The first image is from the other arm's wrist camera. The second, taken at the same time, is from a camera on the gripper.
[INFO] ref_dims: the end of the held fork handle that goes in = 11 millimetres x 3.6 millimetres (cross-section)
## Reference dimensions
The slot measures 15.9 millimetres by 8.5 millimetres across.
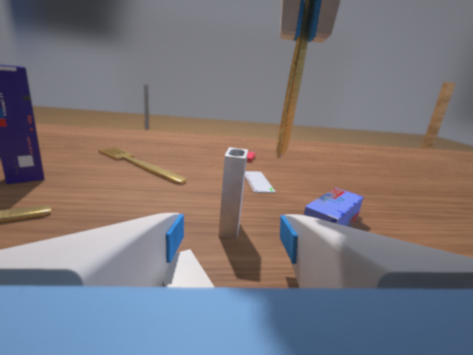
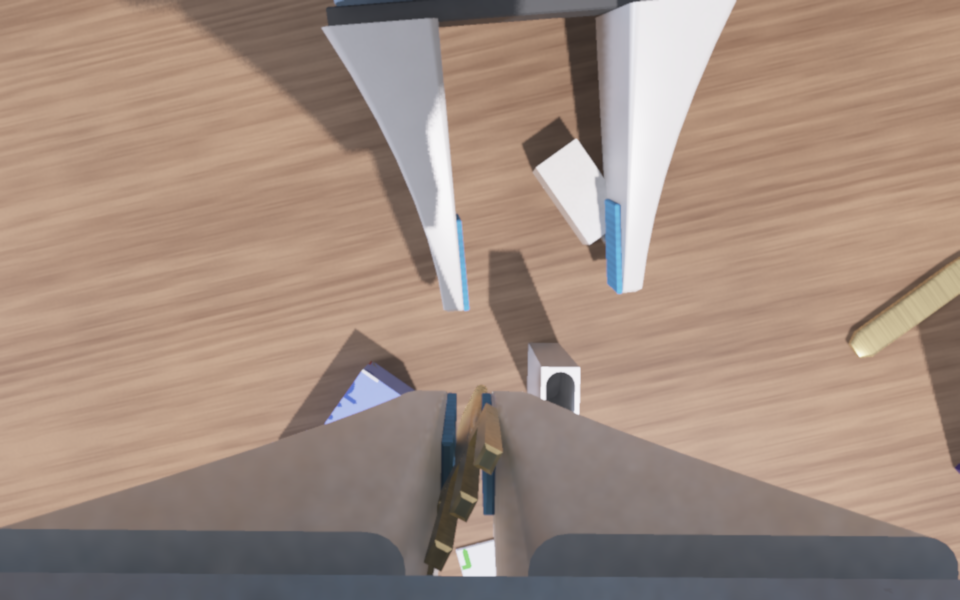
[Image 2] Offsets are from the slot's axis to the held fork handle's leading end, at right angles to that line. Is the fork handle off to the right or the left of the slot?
It's off to the left.
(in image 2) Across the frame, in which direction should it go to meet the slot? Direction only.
right
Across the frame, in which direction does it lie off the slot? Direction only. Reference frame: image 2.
left
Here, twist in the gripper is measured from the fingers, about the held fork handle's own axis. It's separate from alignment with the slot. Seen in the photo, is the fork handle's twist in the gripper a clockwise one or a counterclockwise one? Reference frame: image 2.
It's a clockwise twist.
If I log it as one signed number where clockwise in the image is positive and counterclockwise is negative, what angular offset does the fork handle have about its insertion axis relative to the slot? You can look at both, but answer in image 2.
27°
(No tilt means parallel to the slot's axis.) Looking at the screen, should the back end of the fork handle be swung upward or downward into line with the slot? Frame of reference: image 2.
downward
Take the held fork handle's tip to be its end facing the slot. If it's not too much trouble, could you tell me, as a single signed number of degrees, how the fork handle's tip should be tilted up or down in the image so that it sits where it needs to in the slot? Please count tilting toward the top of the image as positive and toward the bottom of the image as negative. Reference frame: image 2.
+7°
